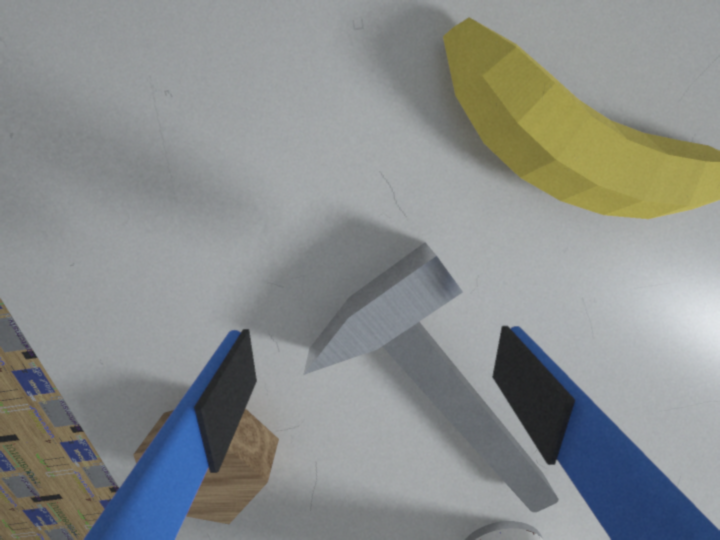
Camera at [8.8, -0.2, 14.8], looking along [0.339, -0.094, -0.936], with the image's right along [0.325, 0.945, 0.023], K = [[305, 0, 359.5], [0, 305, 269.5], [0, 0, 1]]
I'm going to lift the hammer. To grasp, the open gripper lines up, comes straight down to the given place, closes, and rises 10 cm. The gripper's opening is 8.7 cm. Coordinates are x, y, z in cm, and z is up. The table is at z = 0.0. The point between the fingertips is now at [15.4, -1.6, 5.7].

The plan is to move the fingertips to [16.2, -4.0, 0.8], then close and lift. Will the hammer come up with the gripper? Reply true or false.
false

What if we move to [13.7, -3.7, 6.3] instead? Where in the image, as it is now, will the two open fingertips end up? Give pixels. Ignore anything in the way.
[166, 346] and [432, 342]
